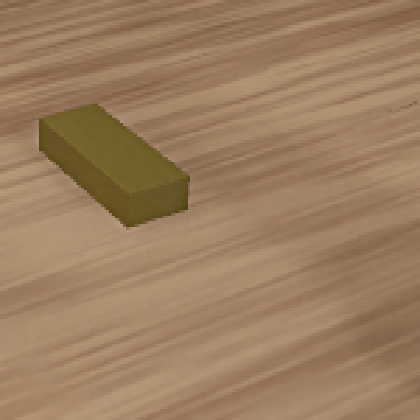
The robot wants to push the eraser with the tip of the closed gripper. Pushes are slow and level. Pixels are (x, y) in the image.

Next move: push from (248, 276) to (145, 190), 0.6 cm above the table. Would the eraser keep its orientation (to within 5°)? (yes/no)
yes
